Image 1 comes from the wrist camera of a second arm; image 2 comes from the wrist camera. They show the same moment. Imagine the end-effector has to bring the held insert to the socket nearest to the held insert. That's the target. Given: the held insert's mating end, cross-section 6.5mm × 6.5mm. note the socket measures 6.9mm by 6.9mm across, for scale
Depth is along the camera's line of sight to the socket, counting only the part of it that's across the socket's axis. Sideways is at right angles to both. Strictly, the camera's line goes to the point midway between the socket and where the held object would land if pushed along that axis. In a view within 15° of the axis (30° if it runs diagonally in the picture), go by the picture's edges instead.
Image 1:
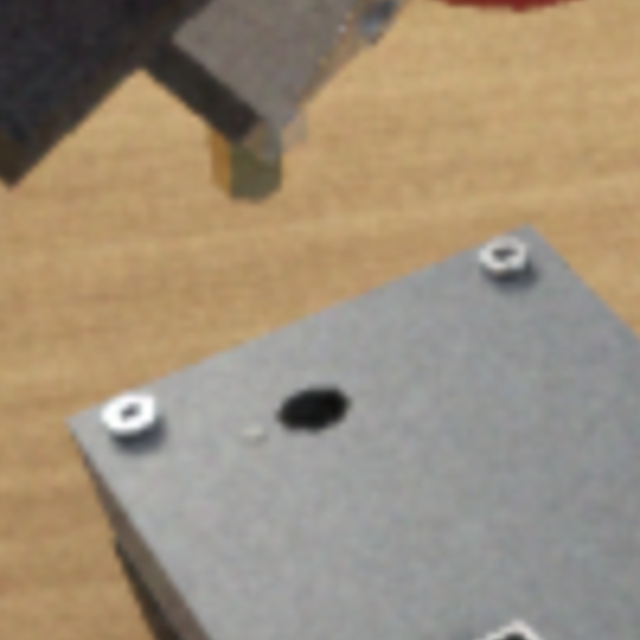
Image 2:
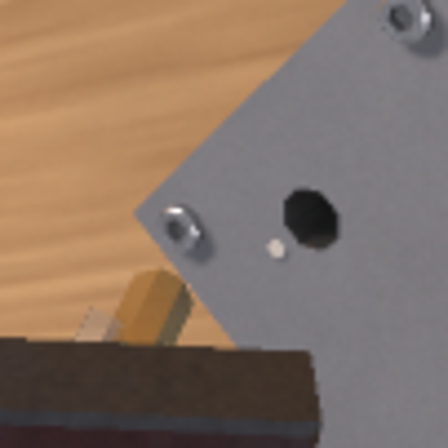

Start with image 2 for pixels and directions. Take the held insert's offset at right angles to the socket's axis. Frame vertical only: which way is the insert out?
Toward the top
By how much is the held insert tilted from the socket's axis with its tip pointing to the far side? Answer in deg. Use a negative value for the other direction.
8
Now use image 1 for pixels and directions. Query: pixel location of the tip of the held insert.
(247, 178)
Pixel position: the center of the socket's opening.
(313, 409)
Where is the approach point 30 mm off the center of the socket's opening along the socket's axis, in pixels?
(236, 162)
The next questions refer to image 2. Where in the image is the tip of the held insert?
(162, 293)
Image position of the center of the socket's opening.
(311, 219)
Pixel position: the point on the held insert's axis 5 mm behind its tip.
(147, 324)
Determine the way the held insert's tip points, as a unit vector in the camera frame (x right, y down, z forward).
[0.27, -0.52, 0.81]
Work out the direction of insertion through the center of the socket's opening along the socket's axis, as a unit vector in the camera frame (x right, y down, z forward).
[0.57, -0.33, 0.75]
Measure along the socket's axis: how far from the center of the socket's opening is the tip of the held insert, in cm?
2.6 cm
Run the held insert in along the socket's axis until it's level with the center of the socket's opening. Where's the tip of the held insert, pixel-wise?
(304, 197)
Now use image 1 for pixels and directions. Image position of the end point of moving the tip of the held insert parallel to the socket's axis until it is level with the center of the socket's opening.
(314, 393)
